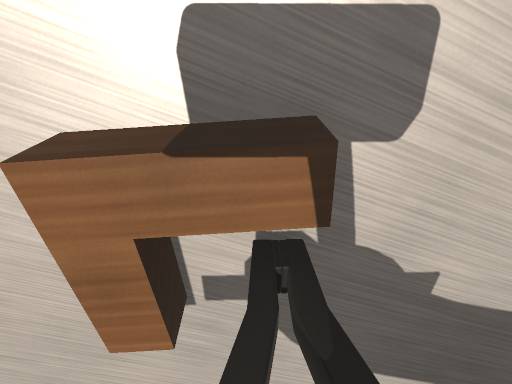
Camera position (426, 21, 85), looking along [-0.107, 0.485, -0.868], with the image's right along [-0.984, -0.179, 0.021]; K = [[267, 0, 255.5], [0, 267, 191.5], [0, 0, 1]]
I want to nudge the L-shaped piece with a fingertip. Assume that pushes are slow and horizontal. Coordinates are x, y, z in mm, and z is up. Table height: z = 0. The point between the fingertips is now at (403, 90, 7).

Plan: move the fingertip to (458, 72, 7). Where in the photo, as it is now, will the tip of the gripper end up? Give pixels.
(128, 192)

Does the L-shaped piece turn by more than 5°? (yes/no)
no

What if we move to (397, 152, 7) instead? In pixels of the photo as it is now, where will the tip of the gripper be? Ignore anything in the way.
(261, 345)

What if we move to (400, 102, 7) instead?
(278, 275)

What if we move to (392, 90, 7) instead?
(304, 255)

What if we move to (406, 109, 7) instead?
(260, 284)

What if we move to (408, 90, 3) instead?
(264, 243)
